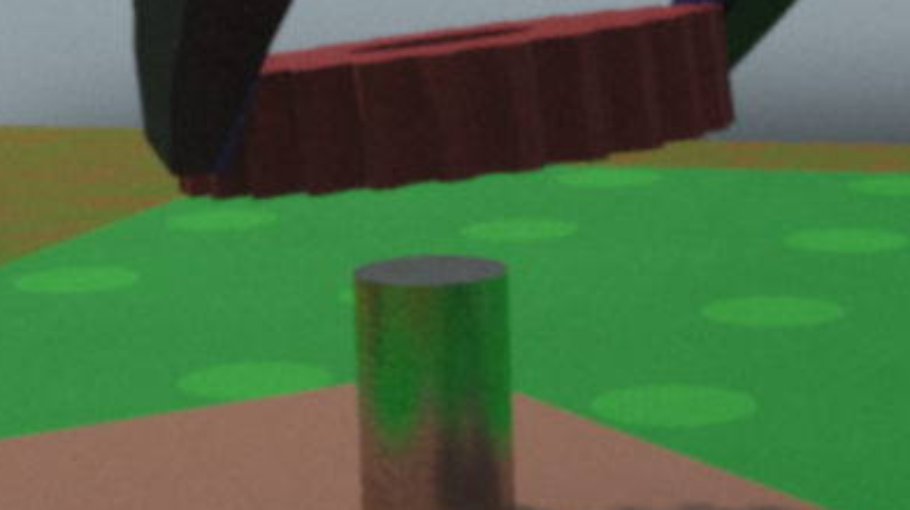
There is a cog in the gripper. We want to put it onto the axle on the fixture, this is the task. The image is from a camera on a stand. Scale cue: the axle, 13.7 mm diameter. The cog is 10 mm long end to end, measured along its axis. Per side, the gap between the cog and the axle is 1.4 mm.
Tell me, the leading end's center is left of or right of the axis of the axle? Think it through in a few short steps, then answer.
Leading end at (456, 154), axle at (430, 269)
Gap along the axis ≈ 10.7 mm
Pushed straight on, it lands at (459, 275)
Its miss has a component of 29.3 px right
Scale that way ≈ 11.45 px/mm
Offset = 29.3 / 11.45 = 2.6 mm
So: right
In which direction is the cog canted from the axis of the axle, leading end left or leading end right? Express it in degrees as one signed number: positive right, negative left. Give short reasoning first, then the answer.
Leading end at (456, 154)
10 mm back along its center line: (441, 39)
If it were straight, that would be at (452, 39)
The difference has a component of 11.3 px left
At about 11.66 px/mm, that's 11.3 / 11.66 = 1.0 mm
Its top leans asin(1.0 / 10) = 6° that way, so its leading end points right
So: 6
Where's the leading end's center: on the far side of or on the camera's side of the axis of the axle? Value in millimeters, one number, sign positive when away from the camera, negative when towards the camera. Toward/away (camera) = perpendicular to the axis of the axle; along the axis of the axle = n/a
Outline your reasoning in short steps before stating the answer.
Leading end at (456, 154), axle at (430, 269)
Gap along the axis ≈ 10.7 mm
Pushed straight on, it lands at (459, 275)
Its miss has a component of 7.2 px towards the camera
Scale that way ≈ 2.21 px/mm
Offset = 7.2 / 2.21 = 3.3 mm
So: -3.3
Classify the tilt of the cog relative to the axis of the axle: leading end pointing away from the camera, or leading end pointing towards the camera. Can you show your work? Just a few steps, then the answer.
If it were straight, the cog would be seen about 82° from end-on
It's seen about 85° from end-on
Its top leans 85 - 82 = 3° away from the camera, so its leading end points towards the camera
So: towards
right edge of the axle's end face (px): (508, 267)
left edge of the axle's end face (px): (352, 271)
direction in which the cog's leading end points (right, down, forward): [0.13, 0.99, 0.06]
